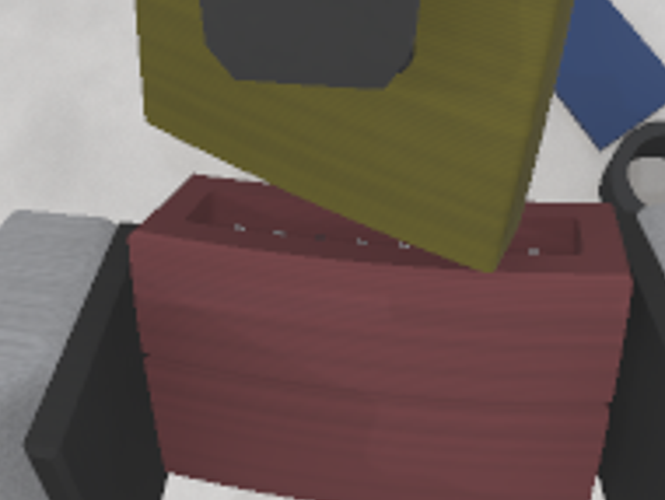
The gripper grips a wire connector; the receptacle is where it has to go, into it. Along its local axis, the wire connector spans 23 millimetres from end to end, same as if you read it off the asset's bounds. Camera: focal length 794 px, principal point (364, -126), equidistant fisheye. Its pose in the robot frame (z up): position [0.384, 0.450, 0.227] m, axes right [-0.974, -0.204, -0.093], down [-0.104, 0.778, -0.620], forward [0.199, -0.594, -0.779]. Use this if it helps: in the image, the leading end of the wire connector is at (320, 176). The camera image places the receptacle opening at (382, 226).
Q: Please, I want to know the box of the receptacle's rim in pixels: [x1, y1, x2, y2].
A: [182, 189, 584, 254]

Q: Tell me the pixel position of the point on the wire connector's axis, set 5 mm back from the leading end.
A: (323, 120)

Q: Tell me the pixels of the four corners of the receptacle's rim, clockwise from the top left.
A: (211, 189), (578, 217), (584, 254), (182, 220)

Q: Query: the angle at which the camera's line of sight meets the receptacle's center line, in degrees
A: 63°

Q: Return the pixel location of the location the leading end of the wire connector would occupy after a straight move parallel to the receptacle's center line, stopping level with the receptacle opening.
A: (320, 225)

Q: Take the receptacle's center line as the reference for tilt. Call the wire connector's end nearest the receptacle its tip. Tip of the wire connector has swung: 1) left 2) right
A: 1

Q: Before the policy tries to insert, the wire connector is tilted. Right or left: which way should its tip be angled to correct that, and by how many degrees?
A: Right, 3 degrees

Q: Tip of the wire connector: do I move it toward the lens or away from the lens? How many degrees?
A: Toward the lens, 19°

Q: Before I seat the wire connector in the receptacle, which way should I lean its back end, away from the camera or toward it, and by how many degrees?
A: Away from the camera, by 19 degrees.

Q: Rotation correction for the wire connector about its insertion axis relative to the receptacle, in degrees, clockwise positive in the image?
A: -17

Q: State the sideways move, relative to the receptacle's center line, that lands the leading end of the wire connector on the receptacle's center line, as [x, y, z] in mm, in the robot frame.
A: [-4.2, -0.8, -0.4]

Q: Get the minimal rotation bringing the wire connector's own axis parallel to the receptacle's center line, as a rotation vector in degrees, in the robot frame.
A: [18, 6, 5]

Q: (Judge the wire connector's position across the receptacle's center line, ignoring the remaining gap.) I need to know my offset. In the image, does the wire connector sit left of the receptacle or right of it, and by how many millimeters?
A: Left of it, 4 mm

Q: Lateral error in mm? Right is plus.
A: -4 mm
